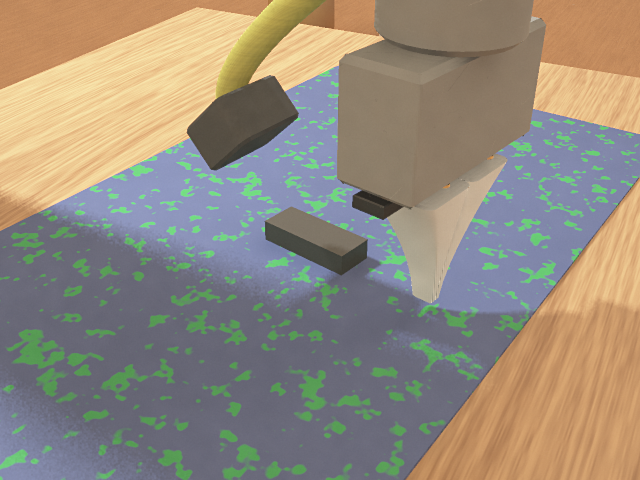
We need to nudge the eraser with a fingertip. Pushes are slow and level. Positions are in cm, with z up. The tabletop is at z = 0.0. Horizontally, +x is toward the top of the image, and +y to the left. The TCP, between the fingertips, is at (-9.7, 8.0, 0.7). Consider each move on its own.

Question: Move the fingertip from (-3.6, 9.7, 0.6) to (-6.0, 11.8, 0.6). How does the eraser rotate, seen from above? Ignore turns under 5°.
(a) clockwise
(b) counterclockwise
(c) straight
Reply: a

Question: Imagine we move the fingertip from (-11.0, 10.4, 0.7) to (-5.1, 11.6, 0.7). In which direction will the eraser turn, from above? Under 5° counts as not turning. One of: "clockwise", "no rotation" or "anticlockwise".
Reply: anticlockwise

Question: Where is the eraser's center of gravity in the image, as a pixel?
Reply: (315, 239)

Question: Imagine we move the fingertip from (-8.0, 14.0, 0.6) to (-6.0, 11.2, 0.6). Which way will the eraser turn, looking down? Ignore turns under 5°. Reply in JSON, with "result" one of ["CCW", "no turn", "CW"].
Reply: {"result": "CCW"}

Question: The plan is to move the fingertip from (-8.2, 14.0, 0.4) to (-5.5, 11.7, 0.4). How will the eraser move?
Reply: It slides, and turns counterclockwise by about 25° (seen from above).

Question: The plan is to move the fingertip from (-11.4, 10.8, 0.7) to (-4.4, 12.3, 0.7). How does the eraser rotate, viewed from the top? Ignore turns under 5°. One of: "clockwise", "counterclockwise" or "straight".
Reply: counterclockwise

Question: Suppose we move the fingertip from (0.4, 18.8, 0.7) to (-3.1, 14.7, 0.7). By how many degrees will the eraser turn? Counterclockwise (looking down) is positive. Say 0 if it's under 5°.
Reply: 0

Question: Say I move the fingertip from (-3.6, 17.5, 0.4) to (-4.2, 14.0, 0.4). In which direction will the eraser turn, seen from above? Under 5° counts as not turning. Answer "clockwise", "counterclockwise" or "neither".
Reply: clockwise

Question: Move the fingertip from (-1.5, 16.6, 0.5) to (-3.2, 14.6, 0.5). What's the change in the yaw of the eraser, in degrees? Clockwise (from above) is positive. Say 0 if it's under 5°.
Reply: 0

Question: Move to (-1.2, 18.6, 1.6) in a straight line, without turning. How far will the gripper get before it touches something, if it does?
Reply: About 4.2 cm
